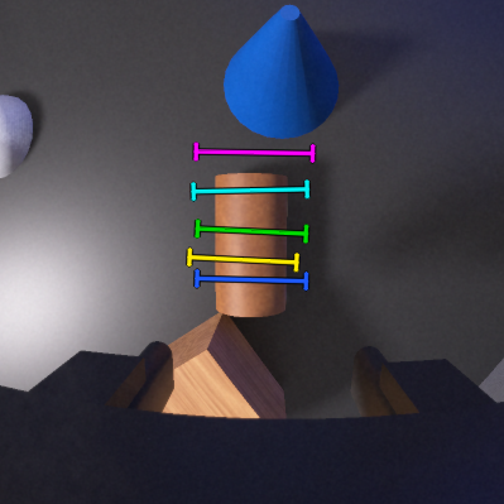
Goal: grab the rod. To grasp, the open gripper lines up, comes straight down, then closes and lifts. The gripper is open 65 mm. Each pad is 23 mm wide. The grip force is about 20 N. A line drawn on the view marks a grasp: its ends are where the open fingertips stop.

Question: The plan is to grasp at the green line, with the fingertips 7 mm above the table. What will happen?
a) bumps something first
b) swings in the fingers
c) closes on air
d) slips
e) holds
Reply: e
